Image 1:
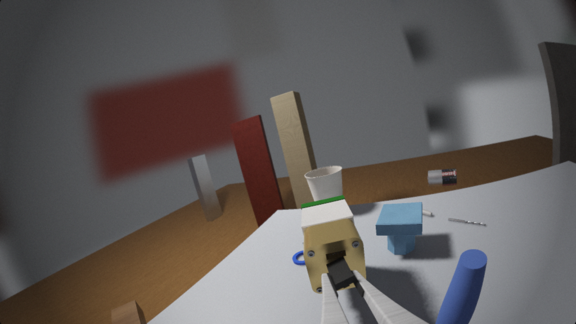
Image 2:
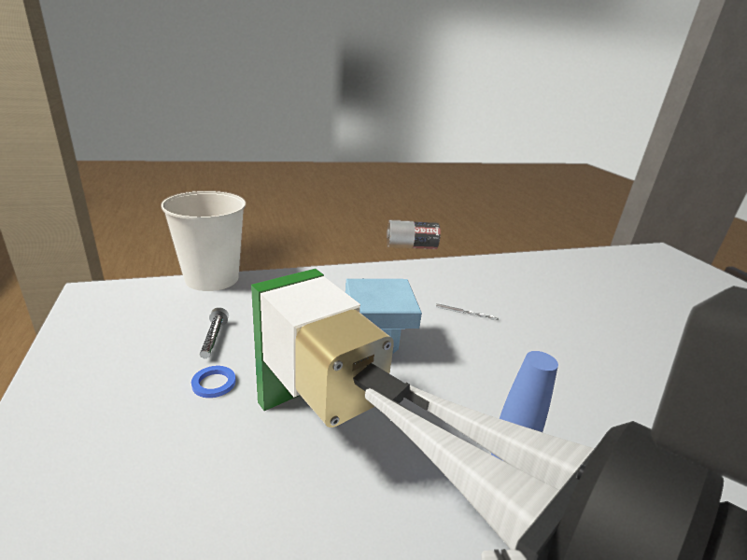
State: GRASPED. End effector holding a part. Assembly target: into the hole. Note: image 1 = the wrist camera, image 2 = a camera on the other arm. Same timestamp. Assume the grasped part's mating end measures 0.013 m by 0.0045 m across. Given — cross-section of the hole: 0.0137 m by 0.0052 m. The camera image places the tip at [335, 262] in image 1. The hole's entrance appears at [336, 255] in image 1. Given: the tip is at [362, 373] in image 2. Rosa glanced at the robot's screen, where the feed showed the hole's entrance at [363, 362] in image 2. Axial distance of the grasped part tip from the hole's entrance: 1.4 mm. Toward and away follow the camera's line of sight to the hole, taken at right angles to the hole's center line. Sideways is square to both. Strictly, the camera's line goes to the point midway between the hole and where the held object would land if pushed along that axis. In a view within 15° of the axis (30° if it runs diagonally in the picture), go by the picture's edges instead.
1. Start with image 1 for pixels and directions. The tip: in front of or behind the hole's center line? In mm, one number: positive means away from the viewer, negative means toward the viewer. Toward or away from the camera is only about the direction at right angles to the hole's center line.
5.3

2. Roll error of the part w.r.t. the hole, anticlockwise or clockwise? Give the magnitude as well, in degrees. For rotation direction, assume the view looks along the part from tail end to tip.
14.1° anticlockwise

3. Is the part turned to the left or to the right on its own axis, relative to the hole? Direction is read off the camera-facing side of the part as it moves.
left

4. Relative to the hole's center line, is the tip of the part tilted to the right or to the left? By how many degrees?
6.0° left

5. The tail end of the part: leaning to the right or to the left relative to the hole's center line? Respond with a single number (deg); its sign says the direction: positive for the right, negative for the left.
6.0

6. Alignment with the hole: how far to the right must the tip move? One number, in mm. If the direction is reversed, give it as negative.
1.3

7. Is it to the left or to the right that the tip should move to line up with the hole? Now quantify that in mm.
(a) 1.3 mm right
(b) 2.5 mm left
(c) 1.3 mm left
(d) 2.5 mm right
a

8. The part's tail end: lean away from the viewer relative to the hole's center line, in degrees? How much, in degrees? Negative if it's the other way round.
-6.0

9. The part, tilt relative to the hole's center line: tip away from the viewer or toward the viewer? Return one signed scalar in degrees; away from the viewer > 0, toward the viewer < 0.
6.0

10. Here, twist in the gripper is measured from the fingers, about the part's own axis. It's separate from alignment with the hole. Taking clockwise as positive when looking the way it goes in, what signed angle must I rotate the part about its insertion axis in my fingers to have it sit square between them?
27.8°

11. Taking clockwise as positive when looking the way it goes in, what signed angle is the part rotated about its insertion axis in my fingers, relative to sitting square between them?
-27.8°

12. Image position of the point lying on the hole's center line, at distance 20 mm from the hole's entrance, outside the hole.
[340, 273]

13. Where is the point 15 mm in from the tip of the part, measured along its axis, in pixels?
[340, 273]

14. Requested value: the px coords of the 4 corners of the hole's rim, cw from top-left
[325, 254], [345, 249], [346, 255], [326, 259]

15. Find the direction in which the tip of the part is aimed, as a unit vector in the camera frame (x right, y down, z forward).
[0.01, -0.04, 1.00]

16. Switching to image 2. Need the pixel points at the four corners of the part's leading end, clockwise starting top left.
[352, 377], [370, 362], [372, 368], [354, 383]

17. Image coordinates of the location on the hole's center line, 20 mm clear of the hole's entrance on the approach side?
[388, 385]

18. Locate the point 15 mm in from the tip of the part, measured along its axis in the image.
[383, 386]

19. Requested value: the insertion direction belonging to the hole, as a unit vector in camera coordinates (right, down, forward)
[-0.61, -0.42, 0.67]

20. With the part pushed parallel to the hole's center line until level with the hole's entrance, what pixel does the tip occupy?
[360, 371]

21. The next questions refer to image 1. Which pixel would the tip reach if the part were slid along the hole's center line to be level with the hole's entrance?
[335, 261]
